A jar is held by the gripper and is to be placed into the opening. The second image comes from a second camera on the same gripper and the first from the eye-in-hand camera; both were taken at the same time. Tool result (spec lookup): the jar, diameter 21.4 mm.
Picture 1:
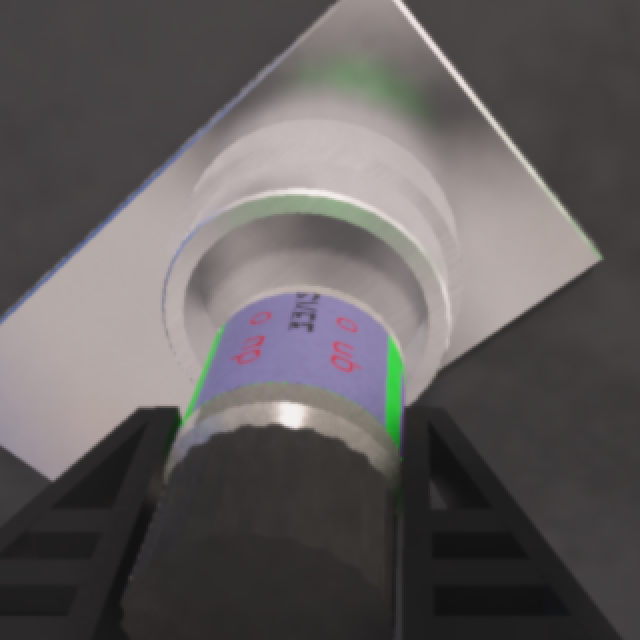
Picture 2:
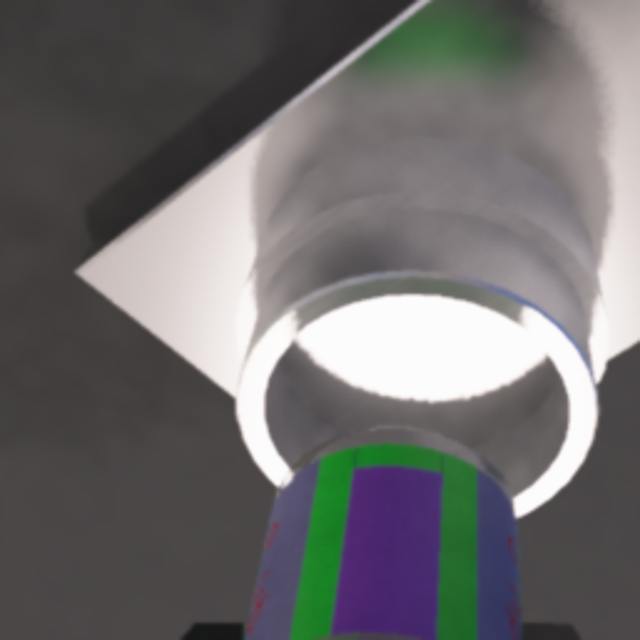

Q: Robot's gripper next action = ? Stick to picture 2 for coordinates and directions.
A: It's lined up and straight, so guide it straight in.
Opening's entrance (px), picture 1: [307, 326]
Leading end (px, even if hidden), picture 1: [310, 359]
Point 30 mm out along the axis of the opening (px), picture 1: [271, 497]
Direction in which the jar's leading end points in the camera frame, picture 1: [0.00, -0.53, 0.85]
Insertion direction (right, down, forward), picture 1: [0.00, -0.53, 0.85]
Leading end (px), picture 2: [397, 496]
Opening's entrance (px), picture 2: [417, 417]
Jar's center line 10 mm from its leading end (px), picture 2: [388, 601]
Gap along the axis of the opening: 8.4 mm
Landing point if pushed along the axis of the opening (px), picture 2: [403, 422]
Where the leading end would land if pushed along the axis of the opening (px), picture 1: [317, 321]
